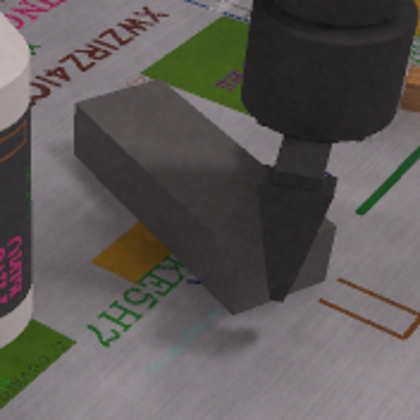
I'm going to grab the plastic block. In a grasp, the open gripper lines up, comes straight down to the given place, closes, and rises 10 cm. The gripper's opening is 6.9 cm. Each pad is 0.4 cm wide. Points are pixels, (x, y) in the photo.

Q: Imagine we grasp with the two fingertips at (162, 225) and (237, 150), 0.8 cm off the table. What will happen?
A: A finger hits the plastic block on the way in.
